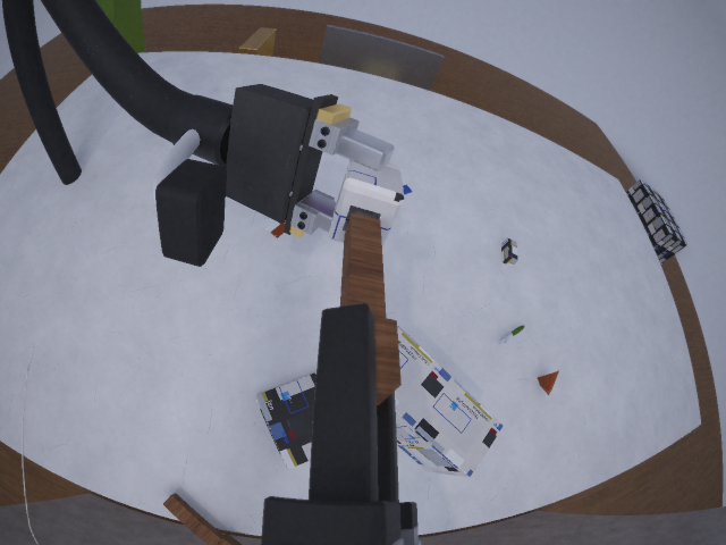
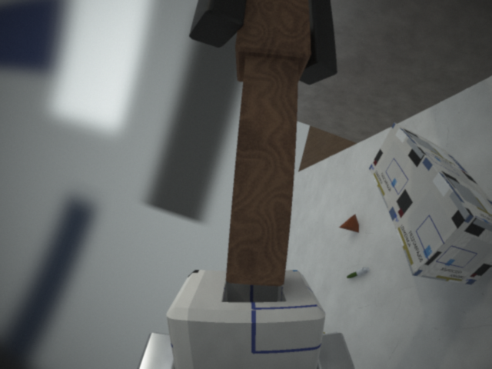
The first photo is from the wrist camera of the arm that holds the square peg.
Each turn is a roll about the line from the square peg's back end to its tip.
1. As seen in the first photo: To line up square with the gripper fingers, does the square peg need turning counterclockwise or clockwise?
counterclockwise
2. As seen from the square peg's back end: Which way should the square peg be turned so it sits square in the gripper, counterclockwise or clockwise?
counterclockwise
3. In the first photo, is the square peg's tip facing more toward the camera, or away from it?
away
